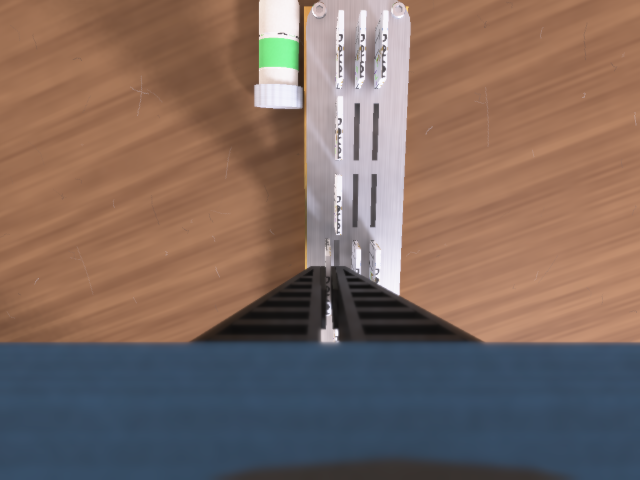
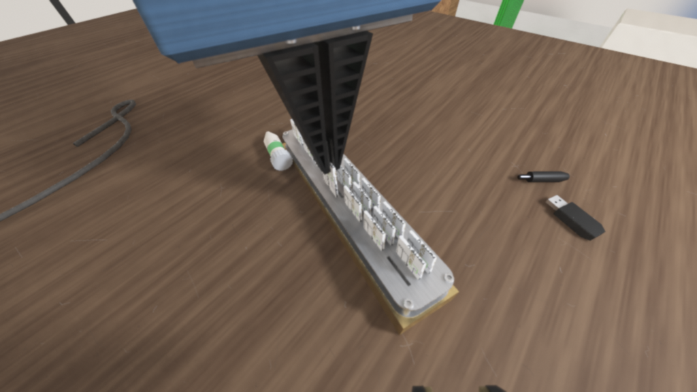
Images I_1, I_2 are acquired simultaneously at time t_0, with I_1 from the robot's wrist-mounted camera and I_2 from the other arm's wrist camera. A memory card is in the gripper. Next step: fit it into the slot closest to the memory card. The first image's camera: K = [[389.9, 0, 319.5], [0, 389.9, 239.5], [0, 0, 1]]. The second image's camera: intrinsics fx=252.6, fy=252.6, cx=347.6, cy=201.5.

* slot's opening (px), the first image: (336, 265)
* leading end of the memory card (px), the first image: (327, 264)
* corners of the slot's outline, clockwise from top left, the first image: (334, 239), (339, 239), (338, 290), (333, 290)
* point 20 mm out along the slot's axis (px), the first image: (338, 277)
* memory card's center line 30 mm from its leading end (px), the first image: (328, 284)
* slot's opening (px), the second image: (336, 189)
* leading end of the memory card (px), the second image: (330, 188)
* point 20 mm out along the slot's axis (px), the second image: (334, 172)
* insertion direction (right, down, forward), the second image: [0.05, 0.67, 0.74]
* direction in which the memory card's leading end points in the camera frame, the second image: [0.05, 0.66, 0.75]
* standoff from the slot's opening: 2.2 mm
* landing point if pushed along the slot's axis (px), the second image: (331, 190)
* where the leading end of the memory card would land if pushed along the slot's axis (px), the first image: (327, 262)
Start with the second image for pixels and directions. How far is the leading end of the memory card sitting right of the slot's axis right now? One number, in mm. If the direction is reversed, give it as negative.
-4.6
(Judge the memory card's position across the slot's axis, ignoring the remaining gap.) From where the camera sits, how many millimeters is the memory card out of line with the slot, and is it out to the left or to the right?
4.6 mm, to the left
